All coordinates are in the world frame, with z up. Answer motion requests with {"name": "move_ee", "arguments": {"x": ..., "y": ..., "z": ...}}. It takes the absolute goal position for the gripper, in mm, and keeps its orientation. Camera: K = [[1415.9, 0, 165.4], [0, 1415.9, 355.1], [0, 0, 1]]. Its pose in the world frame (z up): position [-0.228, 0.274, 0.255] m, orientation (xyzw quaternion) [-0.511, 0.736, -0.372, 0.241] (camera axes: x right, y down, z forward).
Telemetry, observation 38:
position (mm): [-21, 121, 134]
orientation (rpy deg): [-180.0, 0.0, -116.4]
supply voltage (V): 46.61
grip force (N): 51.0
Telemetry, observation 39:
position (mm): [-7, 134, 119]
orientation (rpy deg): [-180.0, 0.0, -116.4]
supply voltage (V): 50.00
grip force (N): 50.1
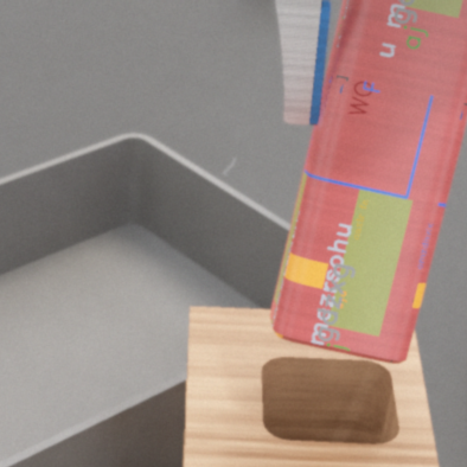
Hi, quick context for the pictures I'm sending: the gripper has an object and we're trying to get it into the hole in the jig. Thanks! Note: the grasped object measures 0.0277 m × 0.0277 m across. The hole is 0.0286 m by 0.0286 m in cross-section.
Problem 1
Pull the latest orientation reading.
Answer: [-180.0, 0.0, -116.4]
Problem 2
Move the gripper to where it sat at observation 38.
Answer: {"name": "move_ee", "arguments": {"x": -21, "y": 121, "z": 134}}
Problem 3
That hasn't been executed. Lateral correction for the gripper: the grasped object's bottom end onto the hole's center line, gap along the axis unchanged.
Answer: {"name": "move_ee", "arguments": {"x": -7, "y": 134, "z": 119}}
